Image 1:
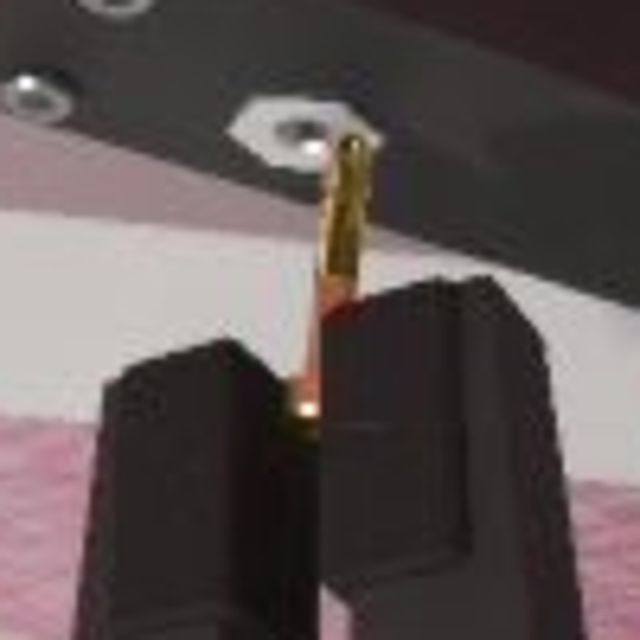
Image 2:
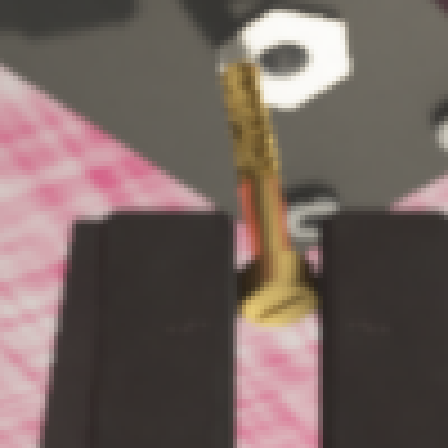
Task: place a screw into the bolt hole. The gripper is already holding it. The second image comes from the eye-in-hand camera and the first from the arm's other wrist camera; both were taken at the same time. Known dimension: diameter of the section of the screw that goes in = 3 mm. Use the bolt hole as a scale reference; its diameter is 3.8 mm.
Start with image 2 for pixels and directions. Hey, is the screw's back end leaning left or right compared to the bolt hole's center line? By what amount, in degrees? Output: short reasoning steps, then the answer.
Leading end at (240, 72)
20 mm back along its center line: (278, 295)
If it were straight, that would be at (283, 293)
The difference has a component of 4.9 px left
At about 14.61 px/mm, that's 4.9 / 14.61 = 0.3 mm
Its back end leans asin(0.3 / 20) = 1° that way, so its leading end points right
So: Left, 1 degree

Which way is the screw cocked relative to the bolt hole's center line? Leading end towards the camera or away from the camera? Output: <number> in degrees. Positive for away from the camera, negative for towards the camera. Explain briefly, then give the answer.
If it were straight, the screw would be seen about 50° from end-on
It's seen about 50° from end-on
Its back end leans 50 - 50 = 0°
So: 0
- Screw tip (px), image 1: (349, 144)
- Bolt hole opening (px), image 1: (304, 135)
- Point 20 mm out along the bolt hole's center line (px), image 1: (271, 403)
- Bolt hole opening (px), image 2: (283, 61)
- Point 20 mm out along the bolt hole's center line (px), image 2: (328, 278)
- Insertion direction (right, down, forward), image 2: [-0.16, -0.83, 0.53]
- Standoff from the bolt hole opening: 1.1 mm
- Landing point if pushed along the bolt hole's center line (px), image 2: (238, 62)
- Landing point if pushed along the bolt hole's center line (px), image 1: (351, 131)

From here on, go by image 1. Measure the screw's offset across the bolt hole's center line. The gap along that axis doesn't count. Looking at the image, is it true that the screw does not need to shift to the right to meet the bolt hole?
Yes

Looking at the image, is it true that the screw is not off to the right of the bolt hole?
No

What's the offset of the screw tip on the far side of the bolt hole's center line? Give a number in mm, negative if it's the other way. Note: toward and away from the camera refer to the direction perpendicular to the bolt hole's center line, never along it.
-1.3
